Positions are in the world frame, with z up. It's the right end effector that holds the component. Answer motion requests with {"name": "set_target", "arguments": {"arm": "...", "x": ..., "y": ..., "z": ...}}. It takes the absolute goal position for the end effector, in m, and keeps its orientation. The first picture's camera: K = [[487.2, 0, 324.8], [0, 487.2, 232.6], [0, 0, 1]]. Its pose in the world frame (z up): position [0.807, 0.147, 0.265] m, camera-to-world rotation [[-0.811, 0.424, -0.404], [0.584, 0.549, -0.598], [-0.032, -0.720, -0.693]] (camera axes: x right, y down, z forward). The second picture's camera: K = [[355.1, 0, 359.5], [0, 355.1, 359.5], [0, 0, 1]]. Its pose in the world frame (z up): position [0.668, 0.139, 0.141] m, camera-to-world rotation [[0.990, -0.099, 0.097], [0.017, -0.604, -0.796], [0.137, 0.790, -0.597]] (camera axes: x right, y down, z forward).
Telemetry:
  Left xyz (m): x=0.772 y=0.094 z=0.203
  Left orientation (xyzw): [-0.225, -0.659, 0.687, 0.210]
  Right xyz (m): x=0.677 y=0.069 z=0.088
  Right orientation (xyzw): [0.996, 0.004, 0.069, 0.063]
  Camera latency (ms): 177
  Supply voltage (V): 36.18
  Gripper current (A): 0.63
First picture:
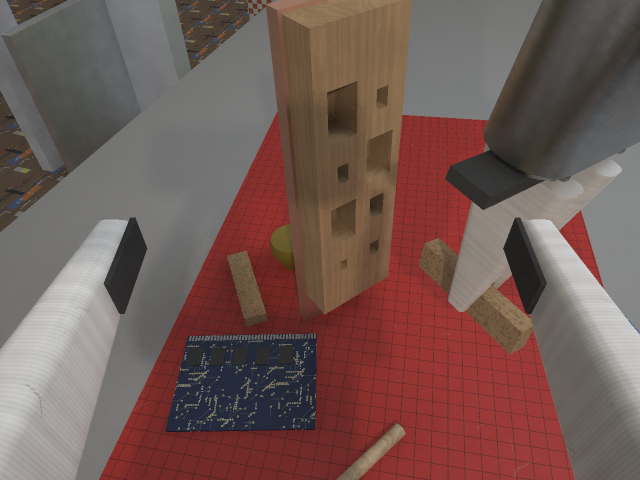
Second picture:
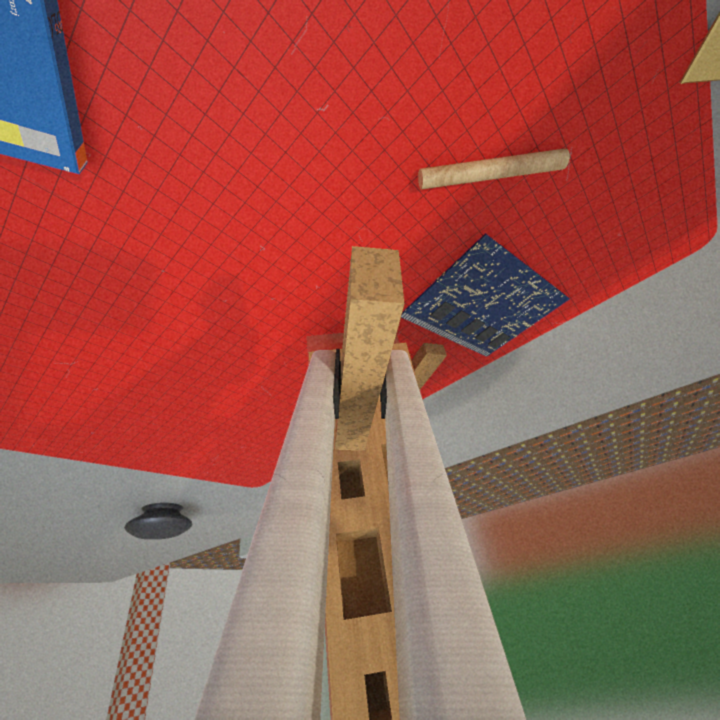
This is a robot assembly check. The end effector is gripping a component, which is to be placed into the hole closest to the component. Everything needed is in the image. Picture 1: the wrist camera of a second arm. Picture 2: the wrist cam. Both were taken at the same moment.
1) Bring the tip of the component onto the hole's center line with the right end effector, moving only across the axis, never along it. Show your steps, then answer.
Now at x=0.677 y=0.069 z=0.088
Move by x=0.000 y=0.000 z=0.002
x: 0.677 + 0.000 = 0.677
y: 0.069 + 0.000 = 0.069
z: 0.088 + 0.002 = 0.090
So: {"name": "set_target", "arguments": {"arm": "right", "x": 0.677, "y": 0.069, "z": 0.090}}
